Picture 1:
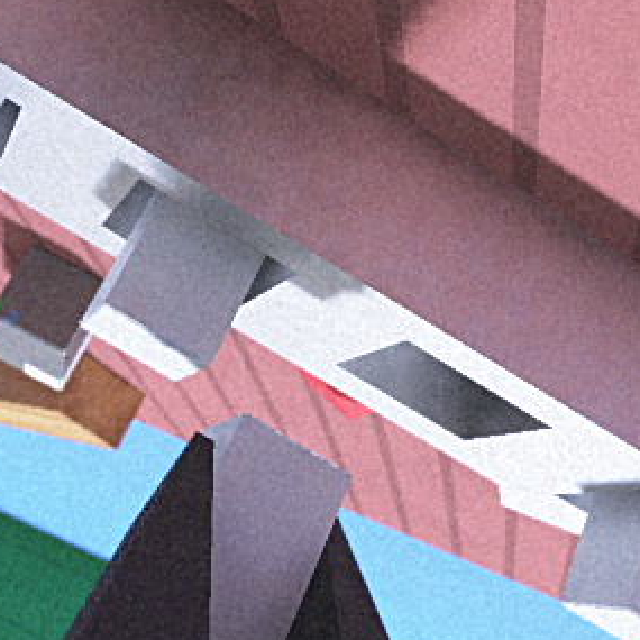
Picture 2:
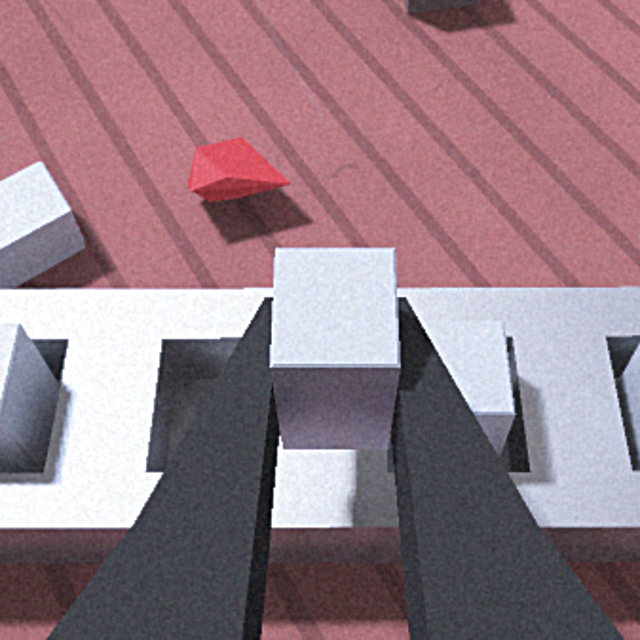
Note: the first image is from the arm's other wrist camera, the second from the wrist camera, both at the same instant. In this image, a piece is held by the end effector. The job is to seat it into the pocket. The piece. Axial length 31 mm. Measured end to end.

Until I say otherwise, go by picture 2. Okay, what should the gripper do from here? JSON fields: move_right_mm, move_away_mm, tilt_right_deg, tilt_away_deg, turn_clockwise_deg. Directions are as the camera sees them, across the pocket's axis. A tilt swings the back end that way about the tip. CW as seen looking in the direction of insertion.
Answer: {"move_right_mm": -16.6, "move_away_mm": 9.6, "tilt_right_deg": 0, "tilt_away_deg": 3, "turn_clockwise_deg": 0}
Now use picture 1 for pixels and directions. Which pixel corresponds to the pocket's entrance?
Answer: (437, 394)
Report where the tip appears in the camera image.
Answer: (275, 449)
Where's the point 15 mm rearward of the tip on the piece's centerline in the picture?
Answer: (218, 575)
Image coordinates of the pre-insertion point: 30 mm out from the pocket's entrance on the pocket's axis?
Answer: (345, 623)
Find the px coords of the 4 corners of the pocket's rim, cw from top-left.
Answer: (334, 364), (407, 339), (553, 428), (463, 441)
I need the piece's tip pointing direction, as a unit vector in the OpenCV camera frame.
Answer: [0.43, -0.79, 0.44]
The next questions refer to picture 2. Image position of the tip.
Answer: (335, 396)
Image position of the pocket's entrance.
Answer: (221, 402)
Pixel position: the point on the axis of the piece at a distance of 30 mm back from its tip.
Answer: (335, 307)
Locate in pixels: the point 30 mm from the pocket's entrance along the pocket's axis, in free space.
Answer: (197, 316)
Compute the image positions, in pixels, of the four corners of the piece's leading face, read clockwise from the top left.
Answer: (286, 347), (384, 347), (387, 449), (282, 449)
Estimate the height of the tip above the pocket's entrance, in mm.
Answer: 17.9 mm
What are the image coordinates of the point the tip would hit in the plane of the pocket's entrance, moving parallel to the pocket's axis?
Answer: (336, 441)
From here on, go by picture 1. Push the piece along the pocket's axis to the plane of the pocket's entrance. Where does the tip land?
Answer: (337, 314)
